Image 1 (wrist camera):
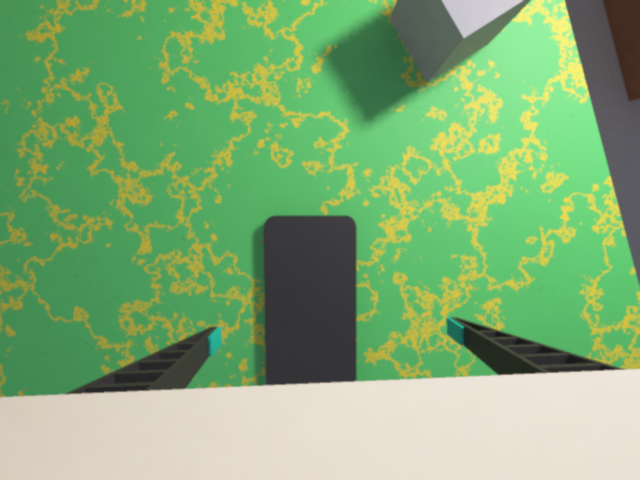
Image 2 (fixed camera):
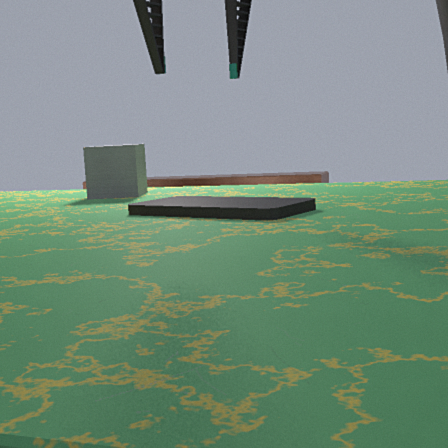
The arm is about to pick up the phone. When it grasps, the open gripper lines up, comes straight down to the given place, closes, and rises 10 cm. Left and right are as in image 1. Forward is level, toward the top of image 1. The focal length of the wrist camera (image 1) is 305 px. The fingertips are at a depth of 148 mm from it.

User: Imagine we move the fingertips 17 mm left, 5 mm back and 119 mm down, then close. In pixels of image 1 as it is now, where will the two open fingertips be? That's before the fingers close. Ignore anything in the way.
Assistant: [242, 292] and [366, 288]

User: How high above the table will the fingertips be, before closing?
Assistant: 5 mm

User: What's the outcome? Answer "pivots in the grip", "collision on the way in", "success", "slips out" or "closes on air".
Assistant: success

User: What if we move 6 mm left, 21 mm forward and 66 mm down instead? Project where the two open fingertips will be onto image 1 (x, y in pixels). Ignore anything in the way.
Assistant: [240, 271] and [397, 265]

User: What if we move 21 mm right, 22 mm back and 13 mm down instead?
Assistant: [269, 366] and [472, 358]
